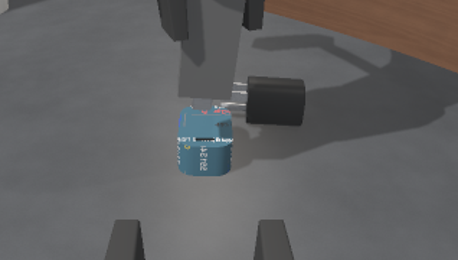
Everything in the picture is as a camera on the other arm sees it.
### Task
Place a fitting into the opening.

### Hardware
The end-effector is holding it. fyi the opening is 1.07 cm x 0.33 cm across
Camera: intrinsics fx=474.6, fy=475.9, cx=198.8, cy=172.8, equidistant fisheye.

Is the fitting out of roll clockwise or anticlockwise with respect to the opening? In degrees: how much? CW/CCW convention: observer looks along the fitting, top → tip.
Unclear from this view: somewhere between 12 degrees clockwise and 23 degrees anticlockwise. I'd look again from closer, or from another side.

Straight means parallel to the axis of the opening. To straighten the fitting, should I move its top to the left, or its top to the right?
Top to the left

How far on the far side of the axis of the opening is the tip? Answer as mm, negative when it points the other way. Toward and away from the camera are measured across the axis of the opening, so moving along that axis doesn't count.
-4.8

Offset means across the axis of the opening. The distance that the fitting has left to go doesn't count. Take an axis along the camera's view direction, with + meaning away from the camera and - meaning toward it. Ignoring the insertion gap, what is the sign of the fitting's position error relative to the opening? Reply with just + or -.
-

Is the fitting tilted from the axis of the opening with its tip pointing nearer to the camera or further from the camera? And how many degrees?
0 degrees

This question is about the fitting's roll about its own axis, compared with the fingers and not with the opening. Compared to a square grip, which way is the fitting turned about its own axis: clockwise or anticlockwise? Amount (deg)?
Hard to tell from this view: probably between 30 degrees clockwise and 4 degrees anticlockwise. I'd look again from closer, or from another side.

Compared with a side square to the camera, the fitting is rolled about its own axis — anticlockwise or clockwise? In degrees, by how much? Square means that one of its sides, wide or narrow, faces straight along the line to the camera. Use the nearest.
Hard to tell from this view: probably between 2 degrees anticlockwise and 36 degrees anticlockwise. I'd look again from closer, or from another side.

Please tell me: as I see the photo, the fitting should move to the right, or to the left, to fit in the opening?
To the right

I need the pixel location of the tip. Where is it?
(201, 109)

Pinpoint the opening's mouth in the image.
(204, 139)

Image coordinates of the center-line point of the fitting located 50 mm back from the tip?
(212, 16)

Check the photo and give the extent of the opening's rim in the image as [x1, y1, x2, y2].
[195, 137, 214, 141]

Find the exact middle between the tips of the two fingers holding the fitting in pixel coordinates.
(211, 27)

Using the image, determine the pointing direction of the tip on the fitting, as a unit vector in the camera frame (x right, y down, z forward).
[-0.10, 0.80, 0.59]

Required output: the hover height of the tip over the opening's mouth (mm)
21.4 mm

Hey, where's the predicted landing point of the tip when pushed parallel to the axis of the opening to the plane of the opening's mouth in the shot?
(200, 143)

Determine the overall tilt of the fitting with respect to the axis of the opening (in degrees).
5 degrees
